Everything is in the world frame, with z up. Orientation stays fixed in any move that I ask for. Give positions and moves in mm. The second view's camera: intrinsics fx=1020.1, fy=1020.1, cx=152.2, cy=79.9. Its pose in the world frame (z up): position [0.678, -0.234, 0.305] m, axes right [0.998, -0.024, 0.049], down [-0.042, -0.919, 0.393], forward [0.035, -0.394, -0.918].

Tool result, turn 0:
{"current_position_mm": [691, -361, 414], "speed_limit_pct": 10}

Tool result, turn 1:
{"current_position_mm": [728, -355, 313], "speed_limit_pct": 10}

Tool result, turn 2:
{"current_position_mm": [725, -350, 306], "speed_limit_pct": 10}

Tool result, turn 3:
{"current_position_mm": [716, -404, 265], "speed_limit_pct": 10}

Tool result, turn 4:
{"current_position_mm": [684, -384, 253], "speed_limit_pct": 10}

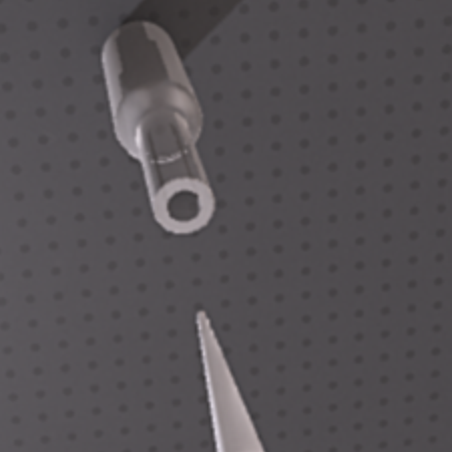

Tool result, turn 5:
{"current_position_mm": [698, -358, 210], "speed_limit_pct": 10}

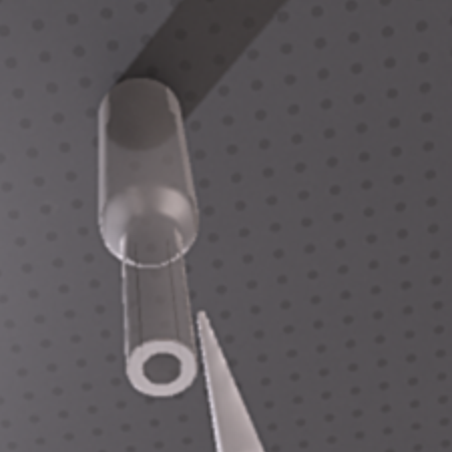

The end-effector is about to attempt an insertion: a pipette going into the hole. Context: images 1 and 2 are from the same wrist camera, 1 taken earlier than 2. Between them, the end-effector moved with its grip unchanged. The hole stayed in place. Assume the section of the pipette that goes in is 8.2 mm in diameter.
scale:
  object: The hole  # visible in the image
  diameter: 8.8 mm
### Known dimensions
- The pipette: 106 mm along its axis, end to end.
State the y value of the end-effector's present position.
-358

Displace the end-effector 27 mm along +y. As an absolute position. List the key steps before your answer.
Now at [698, -358, 210]
Move by [0, 27, 0]
x: 698 + 0 = 698
y: -358 + 27 = -331
z: 210 + 0 = 210
=> [698, -331, 210]
